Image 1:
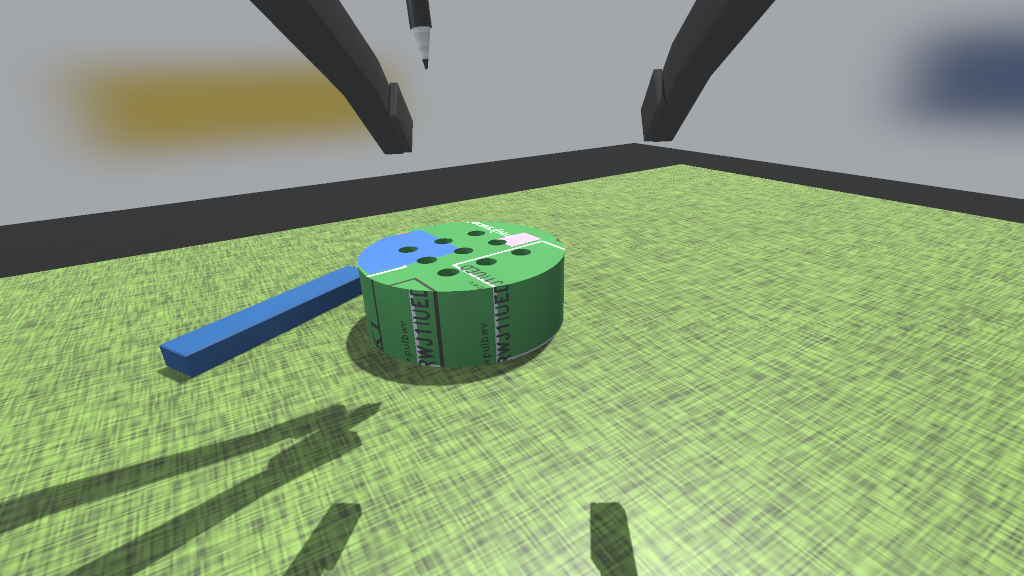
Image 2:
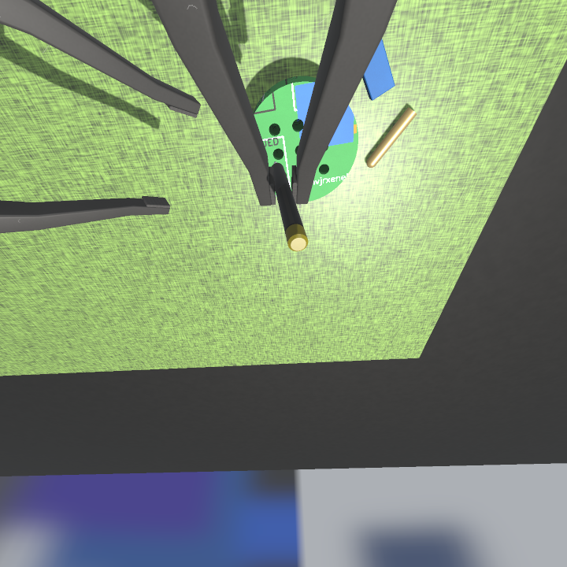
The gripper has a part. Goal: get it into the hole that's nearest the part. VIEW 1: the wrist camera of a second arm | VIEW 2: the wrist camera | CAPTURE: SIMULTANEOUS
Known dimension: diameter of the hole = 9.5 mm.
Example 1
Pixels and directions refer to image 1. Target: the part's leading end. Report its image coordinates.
(426, 69)

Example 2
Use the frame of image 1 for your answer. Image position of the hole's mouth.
(448, 272)

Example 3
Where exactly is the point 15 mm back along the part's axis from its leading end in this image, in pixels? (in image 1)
(420, 23)

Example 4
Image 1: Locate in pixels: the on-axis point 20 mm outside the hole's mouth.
(444, 227)

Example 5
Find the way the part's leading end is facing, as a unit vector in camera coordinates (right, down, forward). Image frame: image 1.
[0.09, 0.94, 0.34]

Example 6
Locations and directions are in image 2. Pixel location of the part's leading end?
(275, 161)

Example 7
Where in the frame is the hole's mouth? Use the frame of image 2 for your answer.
(274, 129)

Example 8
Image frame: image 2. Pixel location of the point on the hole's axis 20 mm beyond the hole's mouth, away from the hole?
(274, 136)

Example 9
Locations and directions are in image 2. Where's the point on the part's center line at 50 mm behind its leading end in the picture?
(284, 196)

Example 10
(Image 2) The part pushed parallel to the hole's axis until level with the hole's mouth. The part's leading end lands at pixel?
(275, 128)

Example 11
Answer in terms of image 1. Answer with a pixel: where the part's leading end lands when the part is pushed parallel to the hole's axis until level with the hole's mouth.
(445, 272)

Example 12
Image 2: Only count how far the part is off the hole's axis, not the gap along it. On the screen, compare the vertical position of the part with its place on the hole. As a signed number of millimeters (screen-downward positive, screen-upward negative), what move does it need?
+1.1 mm

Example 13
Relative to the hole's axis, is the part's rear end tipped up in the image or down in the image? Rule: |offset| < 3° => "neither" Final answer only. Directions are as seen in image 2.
neither

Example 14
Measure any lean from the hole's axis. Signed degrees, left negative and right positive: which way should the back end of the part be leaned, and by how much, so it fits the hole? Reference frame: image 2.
-6°
